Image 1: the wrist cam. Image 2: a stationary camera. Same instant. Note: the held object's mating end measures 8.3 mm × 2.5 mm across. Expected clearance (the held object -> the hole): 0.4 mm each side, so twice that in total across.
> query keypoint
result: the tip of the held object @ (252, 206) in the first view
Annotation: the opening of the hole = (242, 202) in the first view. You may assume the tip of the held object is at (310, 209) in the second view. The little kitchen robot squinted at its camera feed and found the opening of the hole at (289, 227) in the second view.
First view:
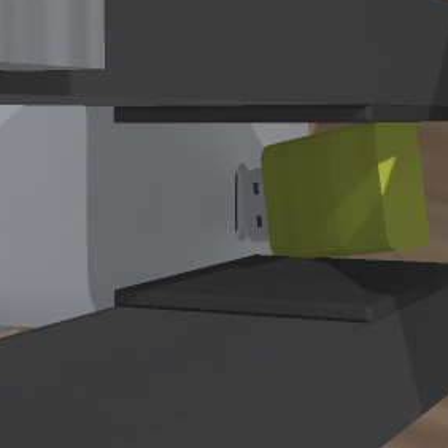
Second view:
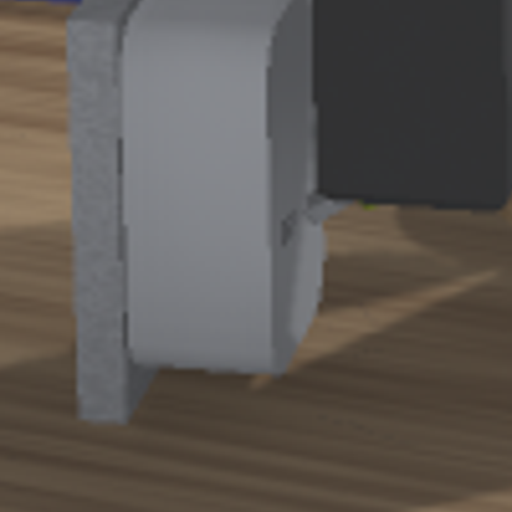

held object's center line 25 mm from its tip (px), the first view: (380, 186)
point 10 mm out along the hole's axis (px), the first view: (319, 204)
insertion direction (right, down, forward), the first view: [-0.94, 0.00, 0.34]
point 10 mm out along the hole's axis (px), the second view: (366, 232)
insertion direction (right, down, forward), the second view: [-0.96, -0.02, 0.27]
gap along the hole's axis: 2.9 mm
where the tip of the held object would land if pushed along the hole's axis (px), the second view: (288, 207)
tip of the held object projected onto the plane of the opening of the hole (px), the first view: (230, 205)
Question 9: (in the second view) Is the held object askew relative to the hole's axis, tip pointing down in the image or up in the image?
down
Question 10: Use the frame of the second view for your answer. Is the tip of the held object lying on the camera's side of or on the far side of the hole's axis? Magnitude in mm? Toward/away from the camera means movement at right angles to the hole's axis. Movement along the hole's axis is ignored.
camera's side, 1.2 mm
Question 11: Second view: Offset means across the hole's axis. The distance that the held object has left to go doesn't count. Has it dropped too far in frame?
No
